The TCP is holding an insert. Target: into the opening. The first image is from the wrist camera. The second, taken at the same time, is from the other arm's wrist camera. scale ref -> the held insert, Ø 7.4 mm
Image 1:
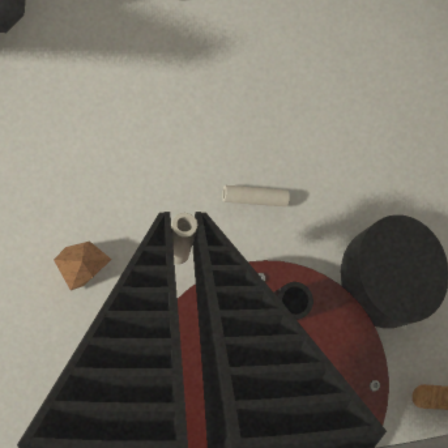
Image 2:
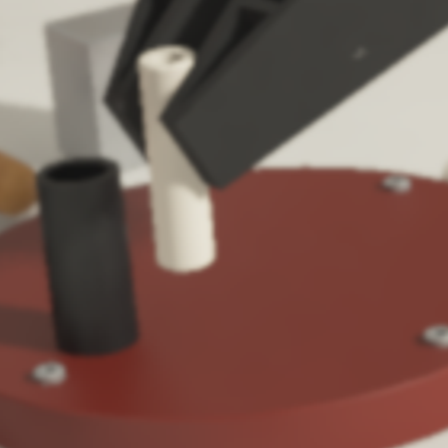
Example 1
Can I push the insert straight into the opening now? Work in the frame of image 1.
Not yet. Tilt the insert's tail end 4° right, pivoting on its tip. Move the insert 40.3 mm right and 16.2 mm down in the image. Then slide it straight in.
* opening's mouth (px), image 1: [295, 300]
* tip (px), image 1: [178, 253]
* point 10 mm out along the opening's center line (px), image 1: [306, 294]
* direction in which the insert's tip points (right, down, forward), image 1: [0.00, 0.39, 0.92]
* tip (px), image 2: [185, 257]
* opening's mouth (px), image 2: [77, 171]
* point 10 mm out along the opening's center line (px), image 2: [69, 108]
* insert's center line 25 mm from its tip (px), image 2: [169, 81]
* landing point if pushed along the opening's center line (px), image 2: [185, 260]
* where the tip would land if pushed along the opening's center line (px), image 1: [178, 254]
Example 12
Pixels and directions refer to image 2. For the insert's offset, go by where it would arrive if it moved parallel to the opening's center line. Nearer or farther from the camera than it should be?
nearer
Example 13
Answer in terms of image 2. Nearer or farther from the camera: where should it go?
farther
